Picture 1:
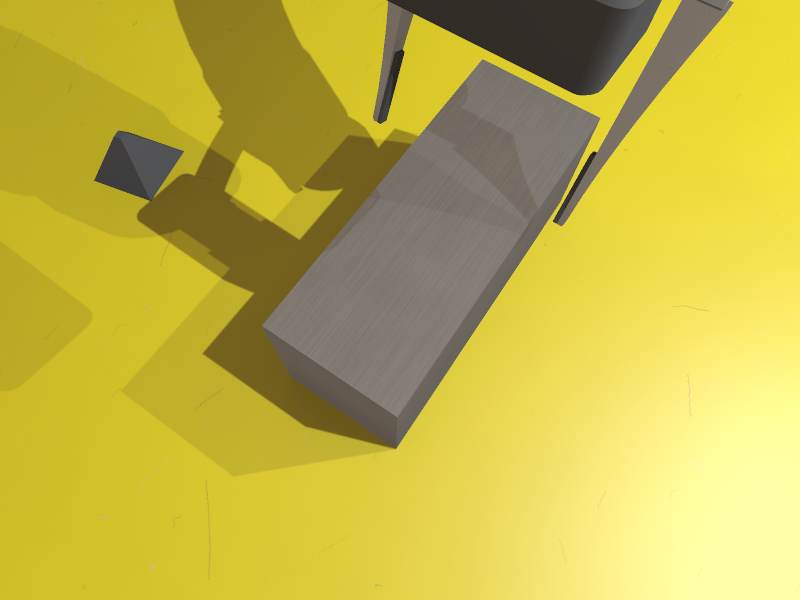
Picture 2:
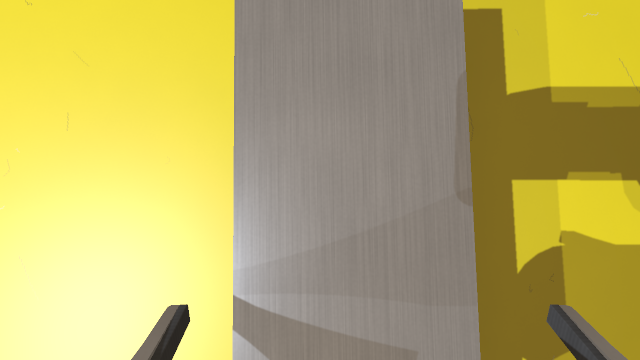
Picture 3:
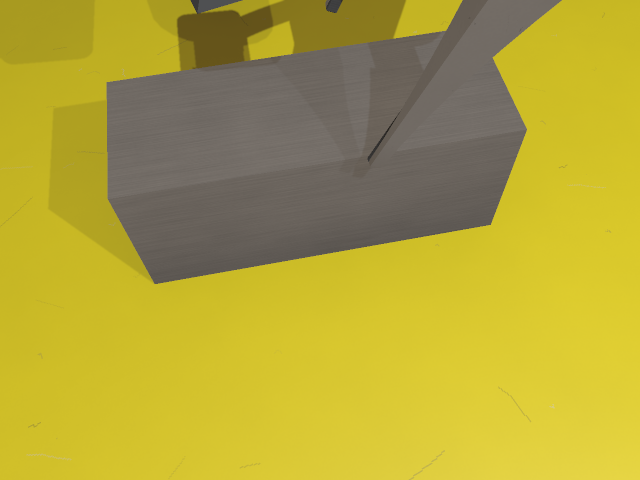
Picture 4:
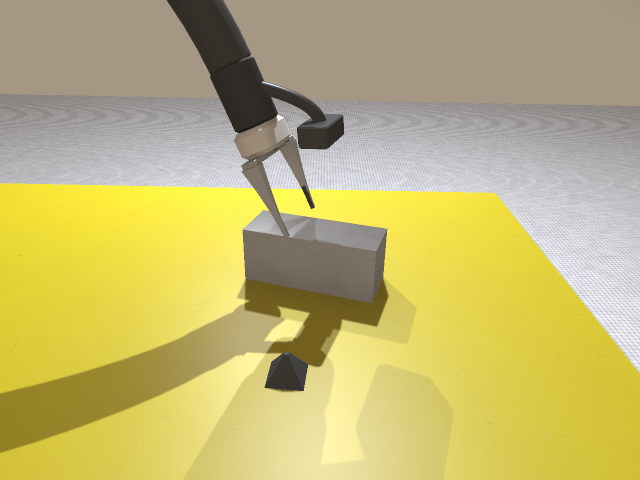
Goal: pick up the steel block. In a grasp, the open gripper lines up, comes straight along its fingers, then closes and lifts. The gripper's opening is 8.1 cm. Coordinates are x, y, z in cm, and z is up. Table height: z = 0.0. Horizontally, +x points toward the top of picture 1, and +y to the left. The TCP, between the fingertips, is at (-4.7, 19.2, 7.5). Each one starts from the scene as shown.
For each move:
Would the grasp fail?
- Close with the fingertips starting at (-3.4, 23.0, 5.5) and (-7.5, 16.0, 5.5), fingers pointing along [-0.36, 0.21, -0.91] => Yes
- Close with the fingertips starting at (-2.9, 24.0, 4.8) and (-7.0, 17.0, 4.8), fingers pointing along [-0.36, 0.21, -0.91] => Yes
